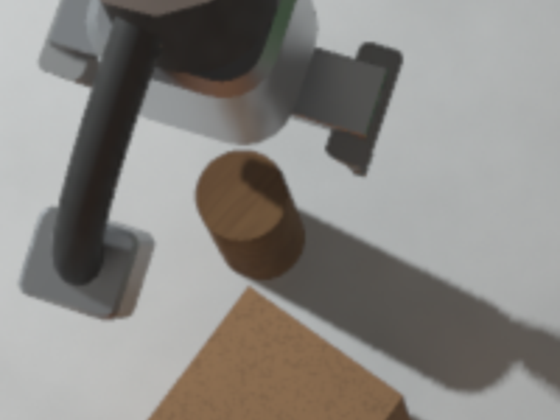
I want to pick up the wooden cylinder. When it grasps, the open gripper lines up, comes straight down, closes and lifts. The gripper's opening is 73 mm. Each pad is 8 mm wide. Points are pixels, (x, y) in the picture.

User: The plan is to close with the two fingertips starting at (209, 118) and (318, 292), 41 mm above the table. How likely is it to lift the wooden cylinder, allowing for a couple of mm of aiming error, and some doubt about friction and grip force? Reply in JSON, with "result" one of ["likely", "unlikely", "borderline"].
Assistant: {"result": "likely"}
